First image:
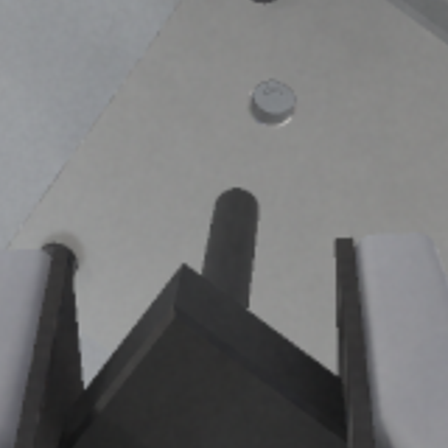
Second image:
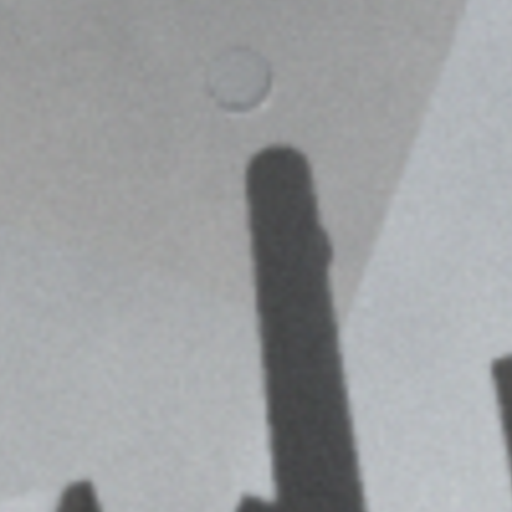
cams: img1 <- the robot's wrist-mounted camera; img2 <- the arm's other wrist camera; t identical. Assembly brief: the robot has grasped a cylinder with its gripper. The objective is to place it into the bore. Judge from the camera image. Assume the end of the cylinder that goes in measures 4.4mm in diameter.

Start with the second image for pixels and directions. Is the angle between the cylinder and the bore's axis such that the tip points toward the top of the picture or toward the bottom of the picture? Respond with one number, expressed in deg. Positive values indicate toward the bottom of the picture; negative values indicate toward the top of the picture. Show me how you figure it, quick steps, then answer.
Tip at (278, 176)
30 mm back along its center line: (306, 397)
If it were straight, that would be at (318, 317)
The difference has a component of 81.8 px toward the bottom of the picture
At about 18.24 px/mm, that's 81.8 / 18.24 = 4.5 mm
Its rear end leans asin(4.5 / 30) = 9° that way, so its tip points toward the top of the picture
Answer: -9
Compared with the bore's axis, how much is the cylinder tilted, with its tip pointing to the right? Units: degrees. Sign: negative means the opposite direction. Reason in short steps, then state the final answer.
Tip at (278, 176)
30 mm back along its center line: (306, 397)
If it were straight, that would be at (318, 317)
The difference has a component of 11.1 px to the left
At about 19.12 px/mm, that's 11.1 / 19.12 = 0.6 mm
Its rear end leans asin(0.6 / 30) = 1° that way, so its tip points to the right
Answer: 1
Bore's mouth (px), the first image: (272, 104)
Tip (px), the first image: (236, 210)
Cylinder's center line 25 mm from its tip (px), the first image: (225, 283)
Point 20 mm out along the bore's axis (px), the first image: (256, 170)
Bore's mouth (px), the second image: (239, 83)
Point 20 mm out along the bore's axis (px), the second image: (255, 143)
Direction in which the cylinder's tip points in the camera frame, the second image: [-0.07, -0.38, 0.92]
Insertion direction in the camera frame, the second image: [-0.09, -0.24, 0.97]
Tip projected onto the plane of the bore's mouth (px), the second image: (251, 79)
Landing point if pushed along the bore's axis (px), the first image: (263, 104)
